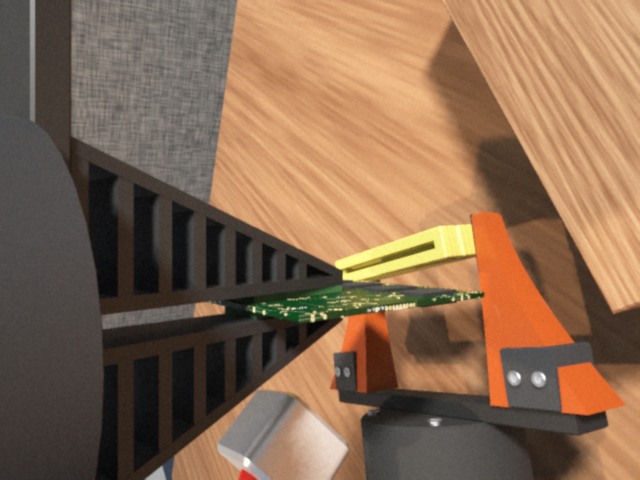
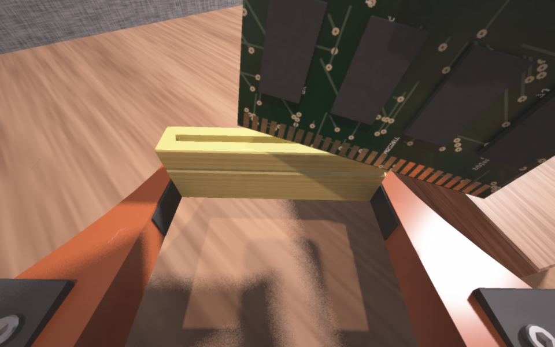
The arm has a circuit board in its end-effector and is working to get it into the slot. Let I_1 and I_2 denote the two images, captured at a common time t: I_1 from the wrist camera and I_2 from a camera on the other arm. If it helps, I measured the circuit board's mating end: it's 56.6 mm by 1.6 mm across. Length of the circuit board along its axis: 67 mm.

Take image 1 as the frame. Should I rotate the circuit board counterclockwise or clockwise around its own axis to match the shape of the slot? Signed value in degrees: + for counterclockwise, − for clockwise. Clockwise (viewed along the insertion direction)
13
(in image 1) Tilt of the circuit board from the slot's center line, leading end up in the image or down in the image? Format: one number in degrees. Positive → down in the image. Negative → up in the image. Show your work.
Leading end at (408, 287)
50 mm back along its center line: (286, 298)
If it were straight, that would be at (272, 306)
The difference has a component of 6.4 px up in the image
At about 3.66 px/mm, that's 6.4 / 3.66 = 1.7 mm
Its tail end leans asin(1.7 / 50) = 2° that way, so its leading end points down in the image
Answer: 2
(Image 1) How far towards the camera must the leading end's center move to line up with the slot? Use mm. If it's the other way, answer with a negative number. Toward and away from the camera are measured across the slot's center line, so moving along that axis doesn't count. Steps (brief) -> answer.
Image 1: leading end at (408, 287), slot at (381, 260)
Image 2: leading end at (358, 160), slot at (277, 139)
Let g be the gap along the axis, d the offset away from image 1's camera, and s the offset downward in image 1
s ≈ 10.6 mm
In image 1 it looks -7.9 mm out along the axis: 0.79 g + 0.61 d - 0.02 s = -7.9
In image 2 it looks 18.4 mm across the axis (right is positive): -1.0 d - 0.08 s = 18.4
Solving: g = 5.1 mm, d = -19.2 mm
Answer: -19.2
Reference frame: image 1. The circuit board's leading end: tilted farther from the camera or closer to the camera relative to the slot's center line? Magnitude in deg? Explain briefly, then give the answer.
Leading end at (408, 287)
50 mm back along its center line: (286, 298)
If it were straight, that would be at (272, 306)
The difference has a component of 12.5 px closer to the camera
At about 1.56 px/mm, that's 12.5 / 1.56 = 8.0 mm
Its tail end leans asin(8.0 / 50) = 9° that way, so its leading end points farther from the camera
Answer: farther, 9°
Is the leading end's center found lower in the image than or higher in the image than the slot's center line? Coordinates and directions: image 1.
lower
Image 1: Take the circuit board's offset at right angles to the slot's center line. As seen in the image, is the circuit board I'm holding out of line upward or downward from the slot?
downward
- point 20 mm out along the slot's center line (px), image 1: (337, 264)
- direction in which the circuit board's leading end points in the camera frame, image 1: [0.77, 0.00, 0.64]
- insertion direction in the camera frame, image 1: [0.86, -0.06, 0.51]
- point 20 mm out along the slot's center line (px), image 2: (278, 66)
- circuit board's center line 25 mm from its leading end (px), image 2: (443, 33)
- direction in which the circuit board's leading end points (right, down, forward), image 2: [-0.18, 0.64, 0.74]
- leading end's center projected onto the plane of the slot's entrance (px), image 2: (352, 174)
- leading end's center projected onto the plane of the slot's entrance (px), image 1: (420, 285)
